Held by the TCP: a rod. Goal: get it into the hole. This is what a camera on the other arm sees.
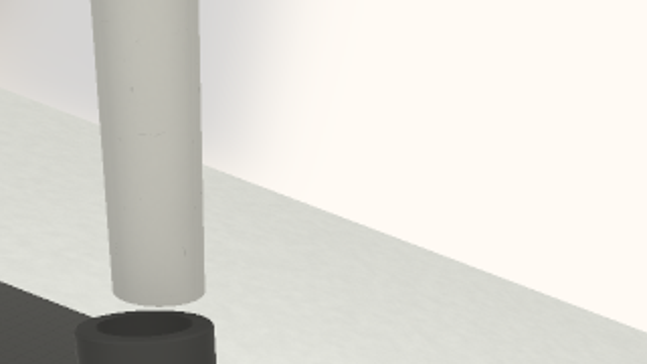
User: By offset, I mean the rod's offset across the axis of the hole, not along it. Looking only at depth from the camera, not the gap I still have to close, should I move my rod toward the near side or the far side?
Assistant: Toward the near side.
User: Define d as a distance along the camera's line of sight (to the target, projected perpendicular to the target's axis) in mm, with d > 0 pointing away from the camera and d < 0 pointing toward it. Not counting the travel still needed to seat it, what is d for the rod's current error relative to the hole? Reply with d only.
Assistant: 5.8
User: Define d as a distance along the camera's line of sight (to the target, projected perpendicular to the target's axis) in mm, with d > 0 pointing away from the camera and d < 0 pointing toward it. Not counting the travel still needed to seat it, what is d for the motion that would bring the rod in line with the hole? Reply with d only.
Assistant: -5.8
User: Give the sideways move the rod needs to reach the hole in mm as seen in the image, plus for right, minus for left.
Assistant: -2.7 mm
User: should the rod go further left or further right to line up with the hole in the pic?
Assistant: further left
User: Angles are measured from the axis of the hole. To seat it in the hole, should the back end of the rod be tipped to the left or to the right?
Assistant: left
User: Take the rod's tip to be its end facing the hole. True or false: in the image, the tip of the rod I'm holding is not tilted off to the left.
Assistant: False
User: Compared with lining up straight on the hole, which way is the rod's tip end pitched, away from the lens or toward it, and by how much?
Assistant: Away from the lens, 9.3°
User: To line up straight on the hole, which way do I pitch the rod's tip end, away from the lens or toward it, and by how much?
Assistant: Toward the lens, 9.3°
